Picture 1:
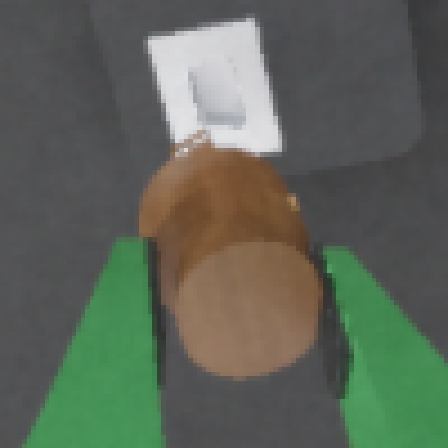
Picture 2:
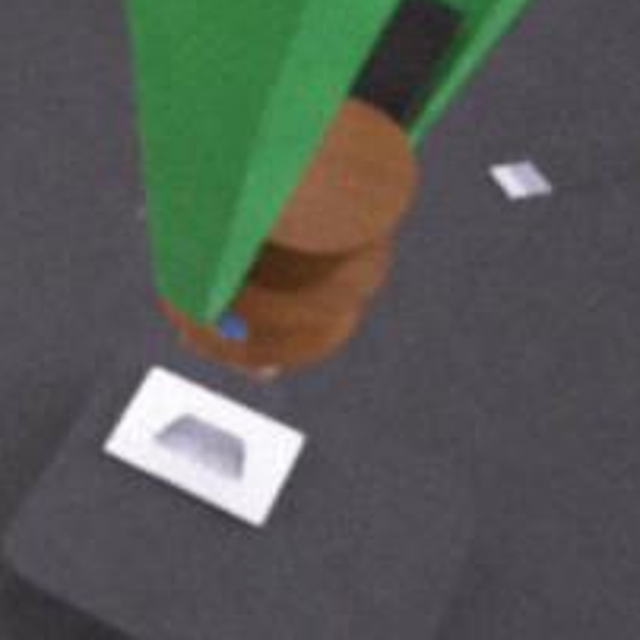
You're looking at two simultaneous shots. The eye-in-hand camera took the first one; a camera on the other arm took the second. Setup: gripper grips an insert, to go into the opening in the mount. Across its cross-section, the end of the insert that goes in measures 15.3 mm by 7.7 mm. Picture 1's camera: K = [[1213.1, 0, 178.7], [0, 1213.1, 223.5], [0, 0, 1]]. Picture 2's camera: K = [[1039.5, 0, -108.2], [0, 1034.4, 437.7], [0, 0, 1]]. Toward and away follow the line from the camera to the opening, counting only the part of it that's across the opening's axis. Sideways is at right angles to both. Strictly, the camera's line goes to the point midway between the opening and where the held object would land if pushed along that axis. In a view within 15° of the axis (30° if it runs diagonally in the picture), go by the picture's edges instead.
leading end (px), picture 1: (195, 168)
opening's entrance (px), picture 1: (216, 95)
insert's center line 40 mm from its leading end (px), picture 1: (240, 284)
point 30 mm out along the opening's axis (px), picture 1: (206, 173)
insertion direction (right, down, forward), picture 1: [0.08, -0.54, 0.84]
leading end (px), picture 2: (233, 343)
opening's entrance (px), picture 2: (204, 442)
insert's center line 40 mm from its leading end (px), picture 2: (291, 201)
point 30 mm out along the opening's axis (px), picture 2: (254, 335)
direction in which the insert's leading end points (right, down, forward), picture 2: [0.13, 0.35, 0.93]
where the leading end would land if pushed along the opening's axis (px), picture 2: (198, 423)
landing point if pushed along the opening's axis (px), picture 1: (203, 110)
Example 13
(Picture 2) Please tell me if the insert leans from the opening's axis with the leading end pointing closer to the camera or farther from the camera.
farther
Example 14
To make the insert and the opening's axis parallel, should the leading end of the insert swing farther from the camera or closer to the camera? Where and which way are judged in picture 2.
closer
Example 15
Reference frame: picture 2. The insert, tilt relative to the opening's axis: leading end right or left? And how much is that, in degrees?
right, 0.6 degrees
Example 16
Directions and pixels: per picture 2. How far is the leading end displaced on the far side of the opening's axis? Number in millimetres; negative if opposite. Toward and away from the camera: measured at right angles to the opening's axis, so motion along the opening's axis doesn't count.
3.2
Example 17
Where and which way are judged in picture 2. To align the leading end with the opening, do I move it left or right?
right
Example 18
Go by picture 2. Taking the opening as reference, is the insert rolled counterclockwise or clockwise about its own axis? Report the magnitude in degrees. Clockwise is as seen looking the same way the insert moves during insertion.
clockwise, 0.1 degrees
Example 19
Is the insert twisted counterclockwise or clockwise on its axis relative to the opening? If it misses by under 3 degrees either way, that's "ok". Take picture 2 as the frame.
ok
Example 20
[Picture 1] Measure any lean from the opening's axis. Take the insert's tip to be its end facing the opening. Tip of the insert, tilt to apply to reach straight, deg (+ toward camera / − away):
5.0°
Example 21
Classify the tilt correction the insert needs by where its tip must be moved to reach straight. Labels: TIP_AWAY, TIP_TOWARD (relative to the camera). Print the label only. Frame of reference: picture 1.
TIP_TOWARD
